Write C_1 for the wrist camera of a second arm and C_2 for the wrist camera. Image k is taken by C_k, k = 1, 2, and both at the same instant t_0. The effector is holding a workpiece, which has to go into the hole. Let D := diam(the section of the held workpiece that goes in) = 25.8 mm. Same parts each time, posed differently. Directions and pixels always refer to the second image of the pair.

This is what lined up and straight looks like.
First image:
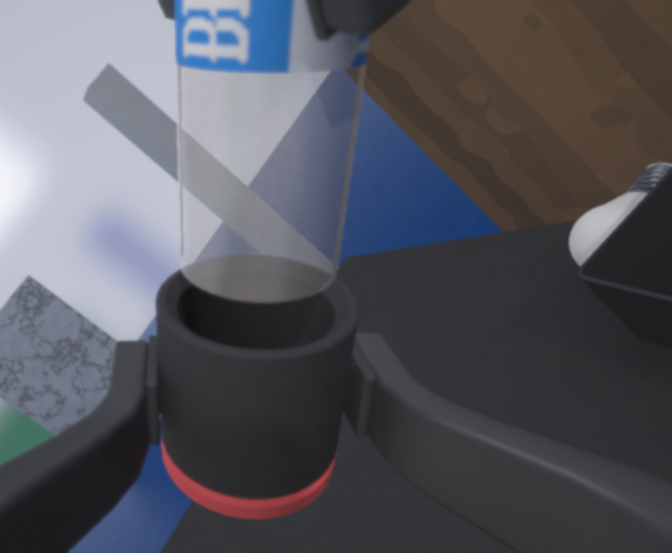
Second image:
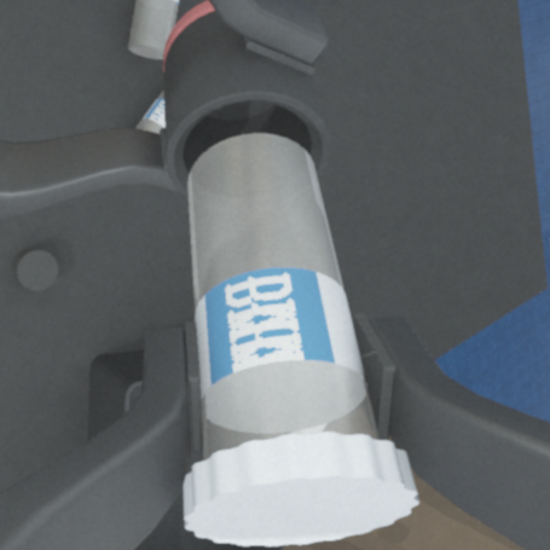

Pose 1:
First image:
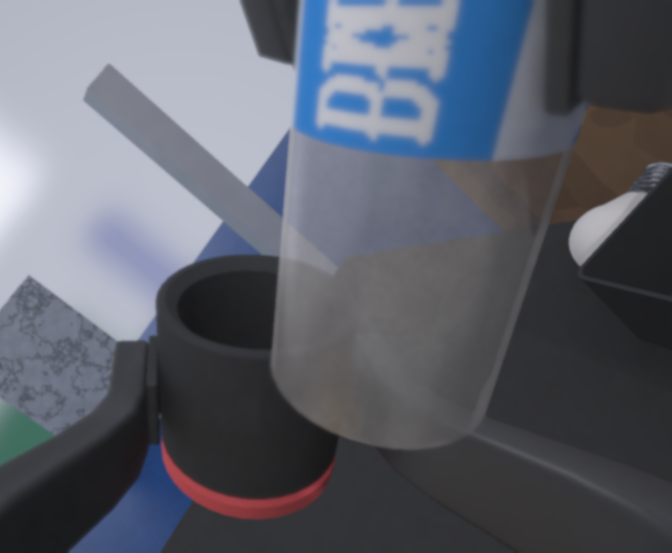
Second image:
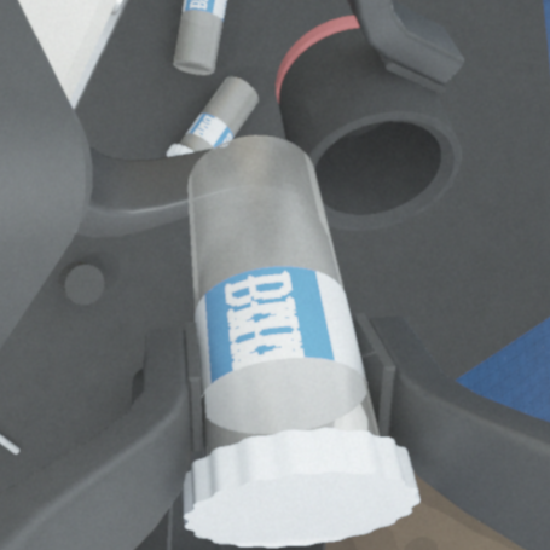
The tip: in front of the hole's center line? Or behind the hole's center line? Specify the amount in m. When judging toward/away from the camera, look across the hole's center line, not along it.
in front, 0.0106 m
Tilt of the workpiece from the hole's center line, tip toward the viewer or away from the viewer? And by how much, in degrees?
0.0°
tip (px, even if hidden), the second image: x=250, y=181
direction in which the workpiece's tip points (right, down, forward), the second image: [-0.06, -0.77, 0.64]
